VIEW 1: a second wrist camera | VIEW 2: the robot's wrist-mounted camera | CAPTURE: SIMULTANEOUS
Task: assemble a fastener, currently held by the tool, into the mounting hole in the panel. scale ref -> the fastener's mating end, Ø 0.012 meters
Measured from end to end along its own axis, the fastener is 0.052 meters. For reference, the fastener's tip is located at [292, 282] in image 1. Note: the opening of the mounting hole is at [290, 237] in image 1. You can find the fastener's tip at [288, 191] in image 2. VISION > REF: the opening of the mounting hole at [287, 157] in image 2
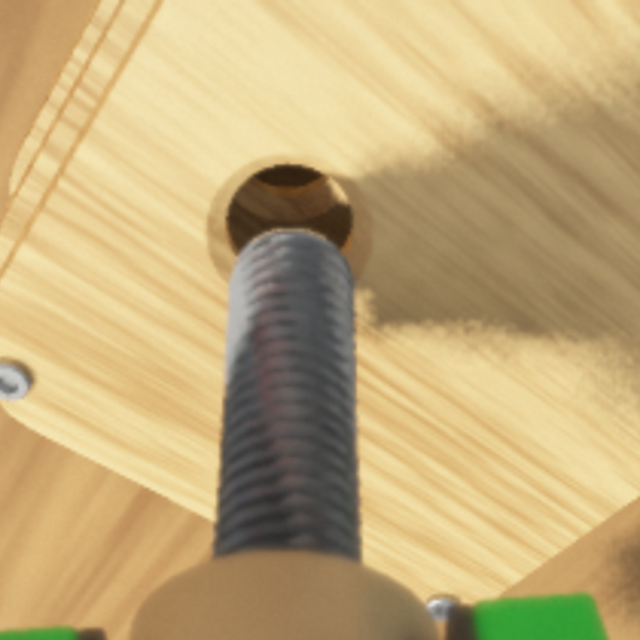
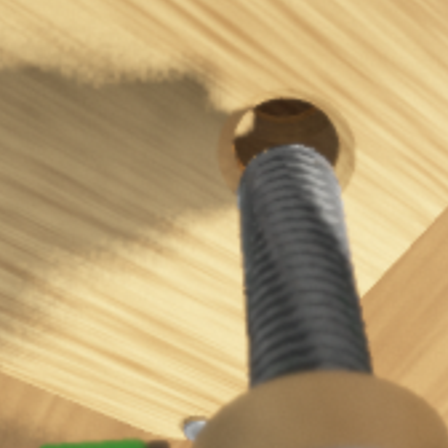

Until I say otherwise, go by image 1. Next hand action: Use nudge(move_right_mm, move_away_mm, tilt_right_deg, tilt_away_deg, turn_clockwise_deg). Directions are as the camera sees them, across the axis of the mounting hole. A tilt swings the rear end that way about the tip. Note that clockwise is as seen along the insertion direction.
nudge(-0.1, -0.1, 2, -2, 0)
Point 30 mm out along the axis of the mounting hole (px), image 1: [296, 451]
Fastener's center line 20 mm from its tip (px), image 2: [302, 303]
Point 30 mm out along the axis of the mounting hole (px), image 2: [298, 330]
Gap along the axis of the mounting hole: 6.9 mm
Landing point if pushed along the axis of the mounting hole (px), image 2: [286, 156]
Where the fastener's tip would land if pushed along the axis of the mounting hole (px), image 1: [291, 239]
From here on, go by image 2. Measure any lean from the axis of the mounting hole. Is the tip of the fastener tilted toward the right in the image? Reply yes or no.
no
